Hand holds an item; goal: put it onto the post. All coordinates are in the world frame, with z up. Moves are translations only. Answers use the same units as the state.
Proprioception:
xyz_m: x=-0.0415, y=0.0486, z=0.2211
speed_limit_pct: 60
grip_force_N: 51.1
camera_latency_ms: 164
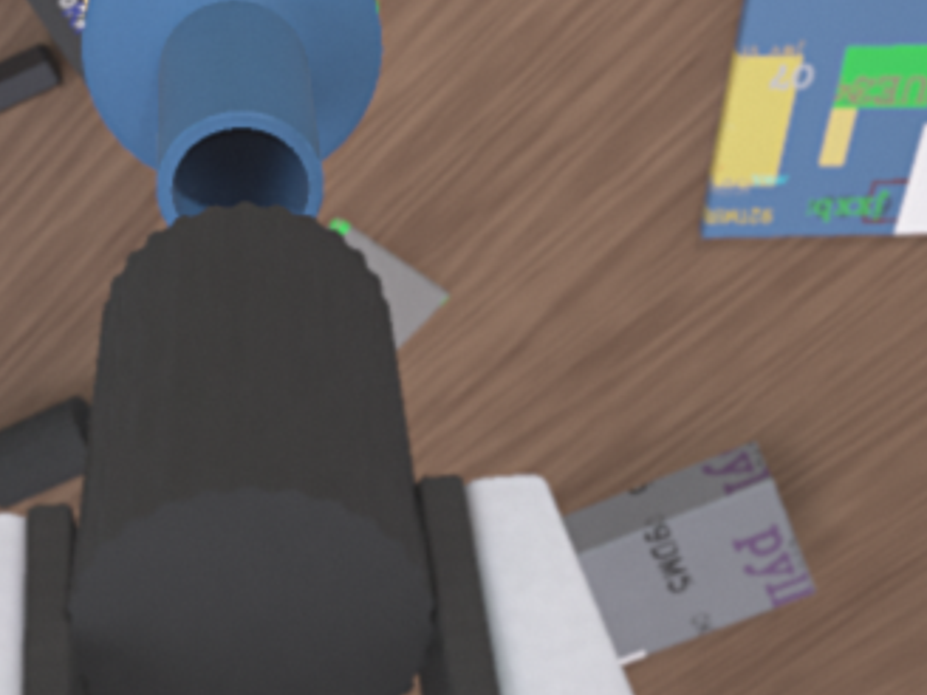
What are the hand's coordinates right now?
x=-0.0415, y=0.0486, z=0.2211
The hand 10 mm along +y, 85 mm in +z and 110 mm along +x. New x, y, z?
x=0.0685, y=0.0586, z=0.3061
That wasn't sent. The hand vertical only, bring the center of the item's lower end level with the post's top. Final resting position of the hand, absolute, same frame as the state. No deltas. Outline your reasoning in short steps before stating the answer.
Now at x=-0.0415, y=0.0486, z=0.2211
Move by x=0.0000, y=0.0000, z=-0.0195
x: -0.0415 + 0.0000 = -0.0415
y: 0.0486 + 0.0000 = 0.0486
z: 0.2211 - 0.0195 = 0.2016
Final answer: x=-0.0415, y=0.0486, z=0.2016
